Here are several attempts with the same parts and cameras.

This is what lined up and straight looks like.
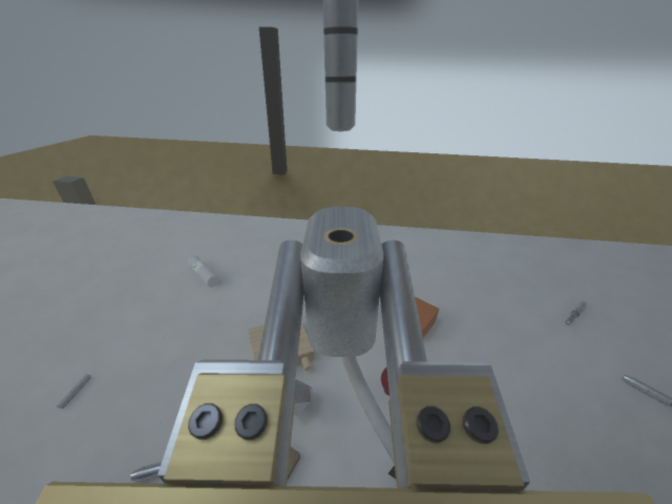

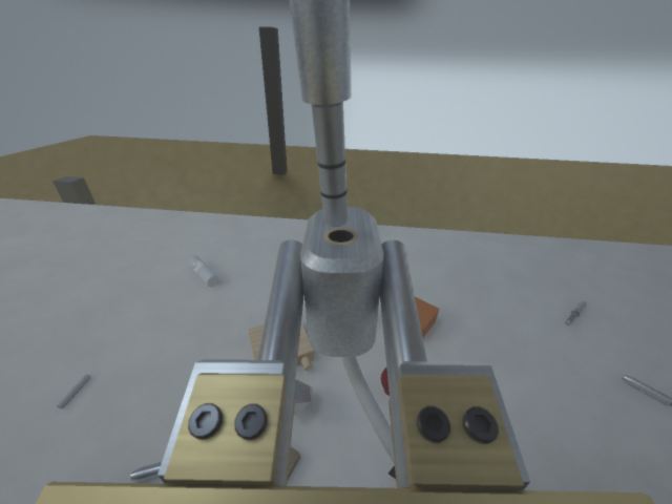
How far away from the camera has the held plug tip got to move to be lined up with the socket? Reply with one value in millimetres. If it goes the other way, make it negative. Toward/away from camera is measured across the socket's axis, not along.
-1.0
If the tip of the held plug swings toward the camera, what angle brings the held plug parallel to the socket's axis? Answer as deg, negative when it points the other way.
10
